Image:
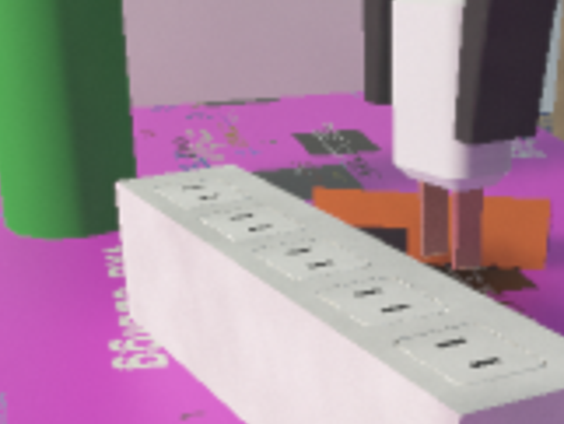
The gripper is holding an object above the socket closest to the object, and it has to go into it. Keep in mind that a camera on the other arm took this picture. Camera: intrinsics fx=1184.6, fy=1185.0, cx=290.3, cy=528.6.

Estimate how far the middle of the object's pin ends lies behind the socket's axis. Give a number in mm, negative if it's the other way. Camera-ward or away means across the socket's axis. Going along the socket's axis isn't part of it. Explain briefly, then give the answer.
Bottom at x=449, y=261, socket at x=468, y=352
Gap along the axis ≈ 18.1 mm
Pushed straight in, it lands at x=446, y=341
Its miss has a component of 11.1 px away from the viewer
Scale that way ≈ 1.76 px/mm
Offset = 11.1 / 1.76 = 6.3 mm
Final answer: 6.3
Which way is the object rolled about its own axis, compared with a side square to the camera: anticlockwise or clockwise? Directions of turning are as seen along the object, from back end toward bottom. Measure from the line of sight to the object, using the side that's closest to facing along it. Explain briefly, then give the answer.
Across its bottom, its midline runs from x=437, y=264 to x=462, y=259
Square to the camera, that would run from x=435, y=261 to x=464, y=261
So it's rolled about 33° anticlockwise
Final answer: Anticlockwise
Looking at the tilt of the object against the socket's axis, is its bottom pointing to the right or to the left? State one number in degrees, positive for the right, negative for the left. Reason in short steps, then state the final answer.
Bottom at x=449, y=261
30 mm back along its center line: x=451, y=114
If it were straight, that would be at x=456, y=115
The difference has a component of 5.2 px to the left
At about 5.02 px/mm, that's 5.2 / 5.02 = 1.0 mm
Its back end leans asin(1.0 / 30) = 2° that way, so its bottom points to the right
Final answer: 2
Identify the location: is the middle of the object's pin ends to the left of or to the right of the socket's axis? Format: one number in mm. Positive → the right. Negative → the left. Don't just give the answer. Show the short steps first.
Bottom at x=449, y=261, socket at x=468, y=352
Gap along the axis ≈ 18.1 mm
Pushed straight in, it lands at x=446, y=341
Its miss has a component of 22.4 px to the left
Scale that way ≈ 4.62 px/mm
Offset = 22.4 / 4.62 = 4.8 mm
Final answer: -4.8
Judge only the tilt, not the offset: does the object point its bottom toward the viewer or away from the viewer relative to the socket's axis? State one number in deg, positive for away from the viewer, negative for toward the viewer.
-3
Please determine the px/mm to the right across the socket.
4.7
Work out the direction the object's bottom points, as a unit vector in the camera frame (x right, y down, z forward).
[0.05, 0.88, 0.46]
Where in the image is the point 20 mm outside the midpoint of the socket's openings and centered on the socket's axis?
x=473, y=262
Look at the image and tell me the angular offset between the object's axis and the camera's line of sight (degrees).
75
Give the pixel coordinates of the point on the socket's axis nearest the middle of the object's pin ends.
x=472, y=271
